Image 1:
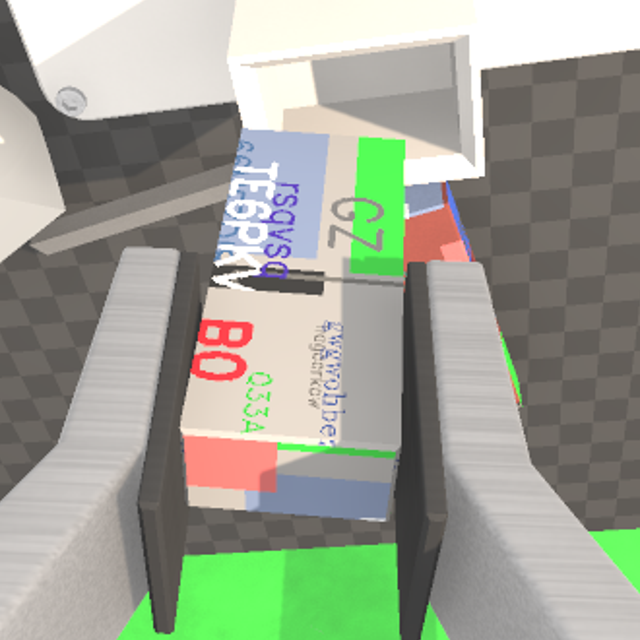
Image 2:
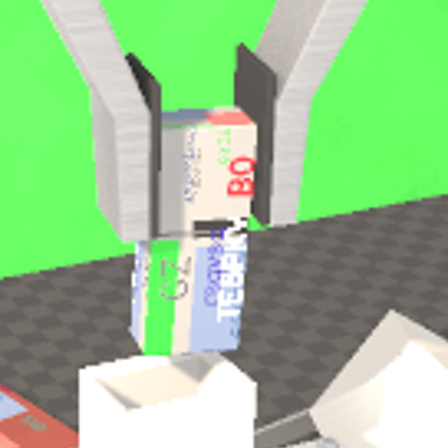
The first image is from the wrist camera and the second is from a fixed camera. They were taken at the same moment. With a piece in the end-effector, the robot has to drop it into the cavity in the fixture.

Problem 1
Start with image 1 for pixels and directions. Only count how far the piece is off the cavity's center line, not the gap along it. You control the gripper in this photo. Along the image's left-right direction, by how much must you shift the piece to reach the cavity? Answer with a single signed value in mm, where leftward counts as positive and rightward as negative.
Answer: -5.9 mm
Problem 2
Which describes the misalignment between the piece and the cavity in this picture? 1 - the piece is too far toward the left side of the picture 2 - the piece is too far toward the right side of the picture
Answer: 1
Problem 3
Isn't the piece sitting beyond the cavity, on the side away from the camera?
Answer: Yes
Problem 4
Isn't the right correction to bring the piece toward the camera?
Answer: Yes
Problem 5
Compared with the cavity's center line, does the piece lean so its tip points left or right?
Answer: Right
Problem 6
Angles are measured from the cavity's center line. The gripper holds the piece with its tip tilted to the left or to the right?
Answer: The tip is tilted to the right.
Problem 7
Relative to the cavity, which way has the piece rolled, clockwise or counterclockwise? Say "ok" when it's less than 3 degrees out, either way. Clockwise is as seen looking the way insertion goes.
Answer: Clockwise
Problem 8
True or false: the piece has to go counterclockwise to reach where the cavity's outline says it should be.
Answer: True.
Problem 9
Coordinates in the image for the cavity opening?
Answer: (361, 119)
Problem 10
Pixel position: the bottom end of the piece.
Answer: (321, 170)
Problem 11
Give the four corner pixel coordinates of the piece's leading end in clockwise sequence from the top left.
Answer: (246, 129), (401, 140), (392, 210), (246, 199)
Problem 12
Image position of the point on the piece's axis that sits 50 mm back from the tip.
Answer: (293, 429)
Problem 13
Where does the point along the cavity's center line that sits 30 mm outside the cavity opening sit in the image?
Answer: (364, 248)
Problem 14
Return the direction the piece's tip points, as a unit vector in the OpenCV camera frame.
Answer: [0.07, -0.71, 0.70]
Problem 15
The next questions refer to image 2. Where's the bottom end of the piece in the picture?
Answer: (183, 342)
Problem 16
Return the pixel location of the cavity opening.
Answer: (166, 376)
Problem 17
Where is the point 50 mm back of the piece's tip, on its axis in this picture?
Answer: (198, 147)
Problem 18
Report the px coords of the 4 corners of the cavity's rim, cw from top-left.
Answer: (96, 372), (200, 349), (237, 381), (131, 405)
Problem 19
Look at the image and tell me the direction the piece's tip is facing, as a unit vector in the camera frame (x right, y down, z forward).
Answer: [-0.03, 0.88, 0.48]
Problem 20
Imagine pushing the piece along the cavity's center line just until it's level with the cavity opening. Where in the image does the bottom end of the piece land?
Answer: (182, 364)
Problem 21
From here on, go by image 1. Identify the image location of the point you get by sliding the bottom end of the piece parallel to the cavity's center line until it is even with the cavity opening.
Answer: (322, 147)
